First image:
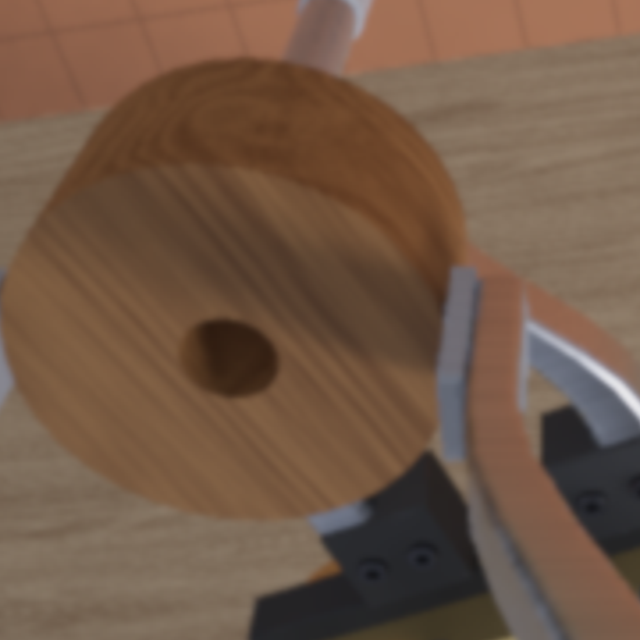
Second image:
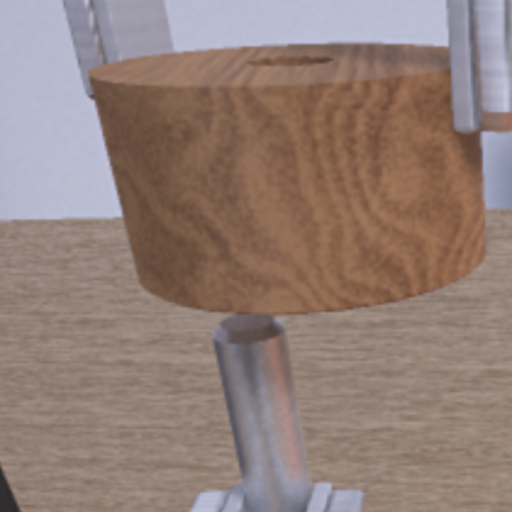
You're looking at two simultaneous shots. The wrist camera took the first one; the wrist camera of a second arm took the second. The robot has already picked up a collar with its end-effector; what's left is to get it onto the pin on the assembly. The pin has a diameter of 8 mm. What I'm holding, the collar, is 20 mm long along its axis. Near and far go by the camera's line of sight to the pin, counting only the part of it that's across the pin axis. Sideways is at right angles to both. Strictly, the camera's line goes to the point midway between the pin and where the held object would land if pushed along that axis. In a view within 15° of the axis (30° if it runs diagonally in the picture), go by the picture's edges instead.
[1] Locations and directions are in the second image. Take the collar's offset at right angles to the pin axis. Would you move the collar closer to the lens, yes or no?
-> Yes

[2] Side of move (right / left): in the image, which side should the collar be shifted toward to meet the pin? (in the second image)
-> Left

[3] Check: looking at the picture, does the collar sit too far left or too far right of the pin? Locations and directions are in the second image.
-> Too far right

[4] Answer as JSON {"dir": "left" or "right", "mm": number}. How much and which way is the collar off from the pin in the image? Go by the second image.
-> {"dir": "right", "mm": 8.6}
